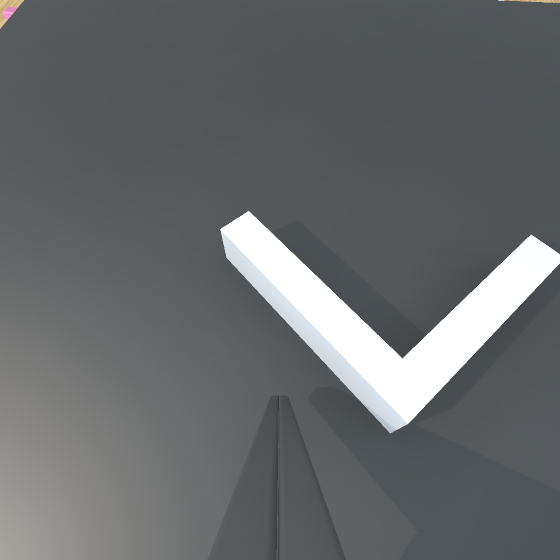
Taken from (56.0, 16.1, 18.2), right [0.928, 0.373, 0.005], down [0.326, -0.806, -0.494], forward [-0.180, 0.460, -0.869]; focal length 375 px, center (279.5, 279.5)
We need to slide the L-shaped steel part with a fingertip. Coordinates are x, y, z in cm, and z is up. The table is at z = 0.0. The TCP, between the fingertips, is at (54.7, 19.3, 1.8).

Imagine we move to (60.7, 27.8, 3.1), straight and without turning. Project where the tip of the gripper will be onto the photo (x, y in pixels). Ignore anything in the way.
(463, 270)

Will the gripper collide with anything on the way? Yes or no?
Yes
